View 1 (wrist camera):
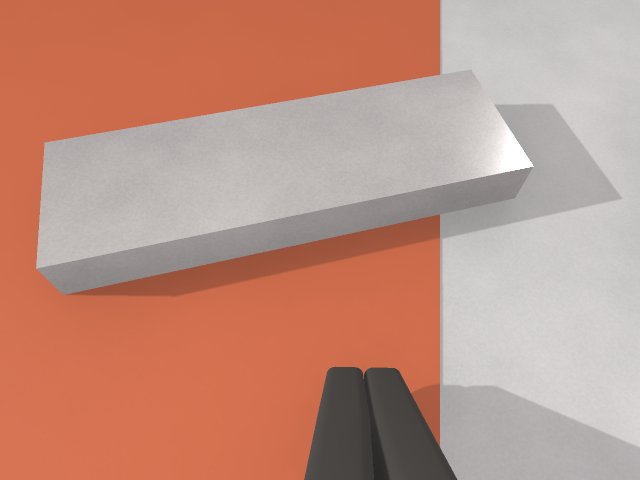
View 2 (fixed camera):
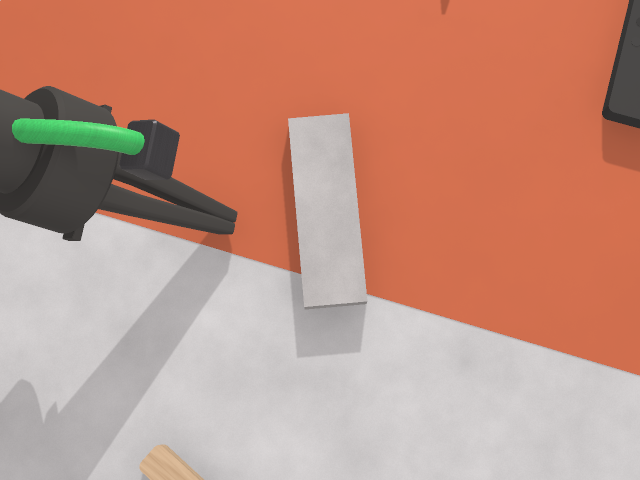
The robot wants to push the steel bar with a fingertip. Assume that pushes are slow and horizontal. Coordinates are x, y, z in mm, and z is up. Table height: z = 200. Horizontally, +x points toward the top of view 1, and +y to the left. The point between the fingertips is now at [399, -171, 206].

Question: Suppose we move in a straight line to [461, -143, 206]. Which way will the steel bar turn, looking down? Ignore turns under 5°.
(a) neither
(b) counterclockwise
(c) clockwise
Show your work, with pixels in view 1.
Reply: The push goes from [362, 400] to [258, 191].
In view 1, it goes mostly up.
The center of mass is at [287, 171].
The push's line passes left of the center of mass.
Pushing up, left of the center of mass, turns it clockwise.
Answer: c

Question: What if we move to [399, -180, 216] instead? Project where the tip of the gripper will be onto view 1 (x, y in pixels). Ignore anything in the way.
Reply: [405, 389]

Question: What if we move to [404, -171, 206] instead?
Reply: [361, 381]
